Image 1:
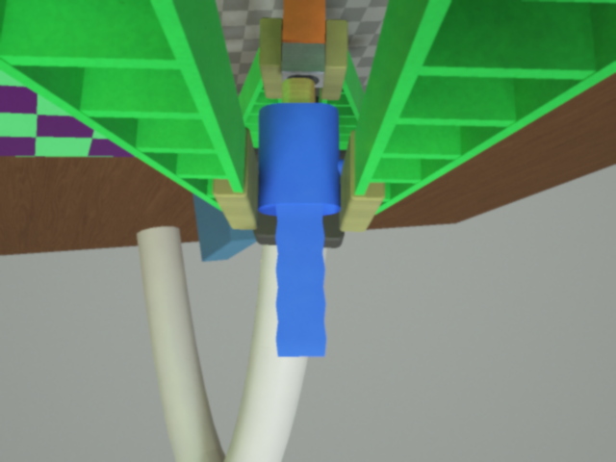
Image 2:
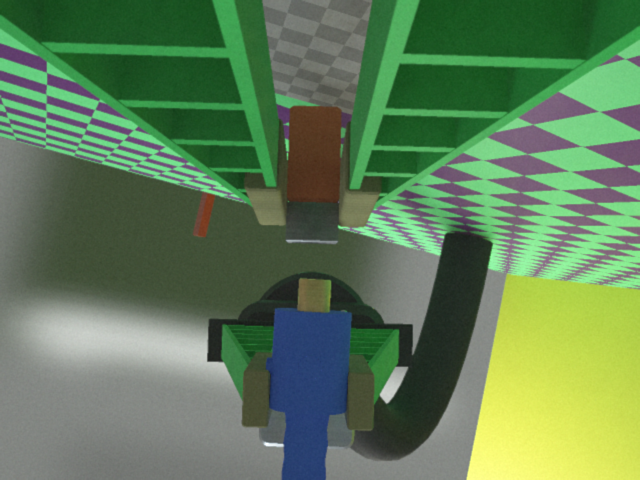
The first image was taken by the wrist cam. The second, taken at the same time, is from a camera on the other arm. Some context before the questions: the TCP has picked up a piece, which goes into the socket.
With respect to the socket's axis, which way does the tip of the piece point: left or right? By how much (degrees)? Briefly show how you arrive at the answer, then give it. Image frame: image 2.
Tip at [315, 279]
50 mm back along its center line: [305, 442]
If it were straight, that would be at [310, 443]
The difference has a component of 5.1 px left
At about 3.27 px/mm, that's 5.1 / 3.27 = 1.6 mm
Its tail end leans asin(1.6 / 50) = 2° that way, so its tip points right
So: 2° right
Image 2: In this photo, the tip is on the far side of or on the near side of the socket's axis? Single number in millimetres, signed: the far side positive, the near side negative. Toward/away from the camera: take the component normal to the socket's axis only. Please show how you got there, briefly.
Image 2: tip at [315, 279], socket at [311, 242]
Image 1: tip at [298, 82], socket at [302, 80]
Let g be the gap along the axis, d the offset away from image 2's camera, and s the offset to the right in image 2
s ≈ 1.3 mm
In image 2 it looks 11.3 mm out along the axis: 1.0 g + 0.04 d = 11.3
In image 1 it looks 0.8 mm out along the axis: 0.88 g - 0.47 d = 0.8
Solving: g = 10.6 mm, d = 18.1 mm
So: 18.1
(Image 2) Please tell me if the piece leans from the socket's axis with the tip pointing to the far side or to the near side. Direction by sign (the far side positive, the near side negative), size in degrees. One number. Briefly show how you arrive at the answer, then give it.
If it were straight, the piece would be seen about 91° from end-on
It's seen about 91° from end-on
Its tail end leans 91 - 91 = 0°
So: 0
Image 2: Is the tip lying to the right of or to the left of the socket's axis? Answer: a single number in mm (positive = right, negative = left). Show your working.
Tip at [315, 279], socket at [311, 242]
Gap along the axis ≈ 10.5 mm
Pushed straight in, it lands at [316, 245]
Its miss has a component of 4.4 px right
Scale that way ≈ 3.39 px/mm
Offset = 4.4 / 3.39 = 1.3 mm
So: 1.3
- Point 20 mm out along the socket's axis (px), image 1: [301, 135]
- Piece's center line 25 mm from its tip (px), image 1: [299, 161]
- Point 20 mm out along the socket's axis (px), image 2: [309, 314]
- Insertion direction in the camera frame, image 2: [0.03, -1.00, 0.05]
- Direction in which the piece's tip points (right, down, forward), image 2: [0.06, -1.00, 0.05]
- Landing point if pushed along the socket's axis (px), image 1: [299, 51]
